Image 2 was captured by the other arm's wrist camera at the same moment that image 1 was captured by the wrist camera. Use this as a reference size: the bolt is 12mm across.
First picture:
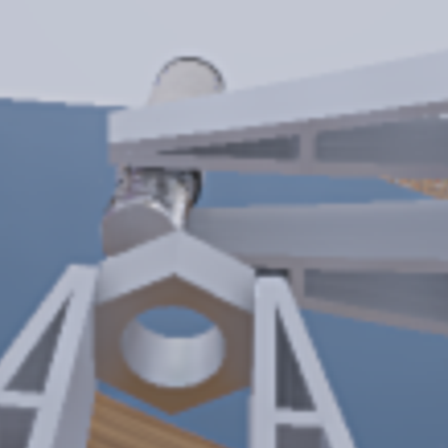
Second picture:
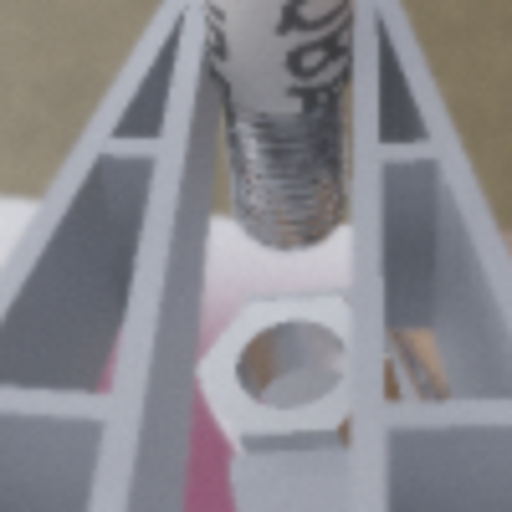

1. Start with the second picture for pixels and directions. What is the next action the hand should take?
Tilt the held hex nut's tail end 8.8° left and 3.4° to the far side, pivoting on its leading end. Move the held hex nut 1 mm right and 7 mm to the far side. Then push it straight on.

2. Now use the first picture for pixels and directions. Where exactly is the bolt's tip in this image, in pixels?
(139, 238)

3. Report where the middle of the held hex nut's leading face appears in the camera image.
(177, 300)

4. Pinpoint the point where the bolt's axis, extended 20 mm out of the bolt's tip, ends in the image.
(120, 297)

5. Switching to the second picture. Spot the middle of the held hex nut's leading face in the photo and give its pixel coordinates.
(291, 363)

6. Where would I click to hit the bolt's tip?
(289, 211)

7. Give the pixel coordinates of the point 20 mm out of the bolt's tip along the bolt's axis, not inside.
(294, 312)

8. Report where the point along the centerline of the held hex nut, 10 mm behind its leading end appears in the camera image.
(307, 409)

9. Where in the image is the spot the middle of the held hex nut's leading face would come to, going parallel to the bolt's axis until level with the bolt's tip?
(285, 266)

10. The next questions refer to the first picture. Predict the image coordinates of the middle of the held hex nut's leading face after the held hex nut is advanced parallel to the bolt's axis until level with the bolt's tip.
(191, 241)
